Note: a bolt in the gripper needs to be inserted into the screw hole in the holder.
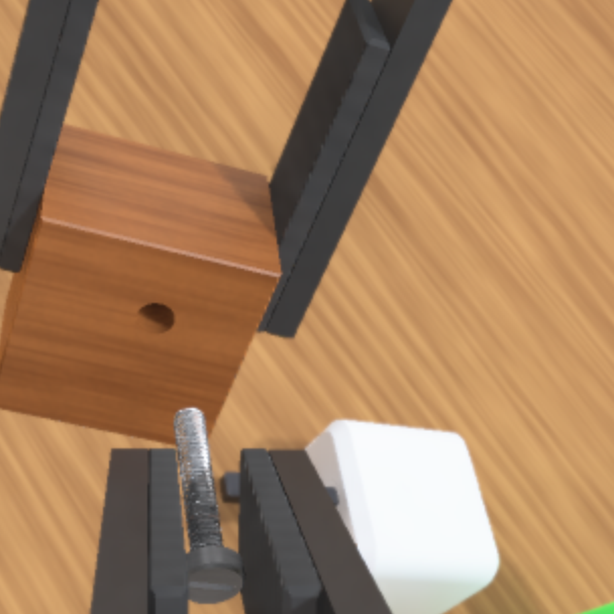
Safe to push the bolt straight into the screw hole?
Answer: No. Tilt the bolt's tail end 4.6 deg left and 4.5 deg closer to the camera, pivoting on its tip. Move the bolt 3 mm left and 4 mm closer to the camera. Then push it straight in.
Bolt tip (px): (188, 417)
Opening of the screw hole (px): (155, 318)
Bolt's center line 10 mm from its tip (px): (200, 501)
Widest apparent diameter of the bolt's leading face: 32 px
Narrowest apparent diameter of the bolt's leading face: 21 px
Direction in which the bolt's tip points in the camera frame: [-0.09, -0.67, 0.73]
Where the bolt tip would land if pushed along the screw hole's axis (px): (186, 345)
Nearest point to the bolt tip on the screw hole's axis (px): (155, 390)
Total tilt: 6.4 deg
